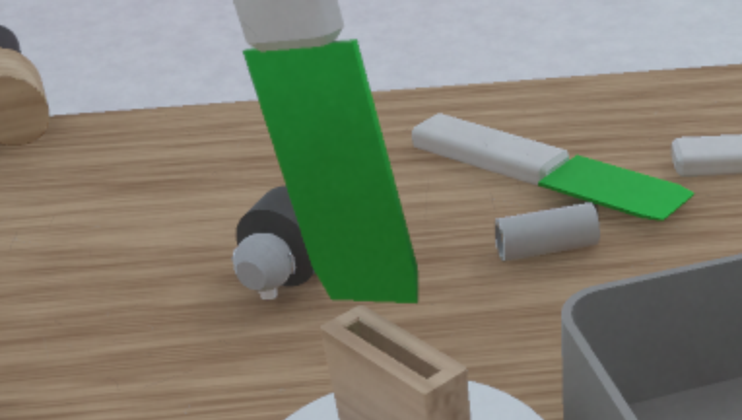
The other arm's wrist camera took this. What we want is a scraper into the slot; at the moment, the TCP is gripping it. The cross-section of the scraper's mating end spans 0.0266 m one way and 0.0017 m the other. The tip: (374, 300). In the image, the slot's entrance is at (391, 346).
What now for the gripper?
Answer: Swing the scraper's rear end 7° right and 10° towards the camera, pivoting on its tip. Twist it 19° clockwise, as seen from its rear end. Move the scraper 2 mm right and 2 mm away from the camera. Then guide it straight in.
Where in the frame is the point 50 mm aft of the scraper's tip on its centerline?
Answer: (304, 65)
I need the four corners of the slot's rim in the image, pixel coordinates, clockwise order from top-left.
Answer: (344, 326), (358, 318), (440, 368), (426, 377)
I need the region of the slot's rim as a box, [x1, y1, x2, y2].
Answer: [344, 318, 440, 377]
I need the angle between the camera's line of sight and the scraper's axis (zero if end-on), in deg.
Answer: 67°
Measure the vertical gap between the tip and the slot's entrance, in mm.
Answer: 14 mm
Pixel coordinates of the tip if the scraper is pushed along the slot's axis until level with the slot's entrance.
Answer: (382, 352)
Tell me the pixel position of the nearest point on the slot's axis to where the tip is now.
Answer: (383, 295)
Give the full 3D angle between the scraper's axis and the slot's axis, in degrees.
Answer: 12°
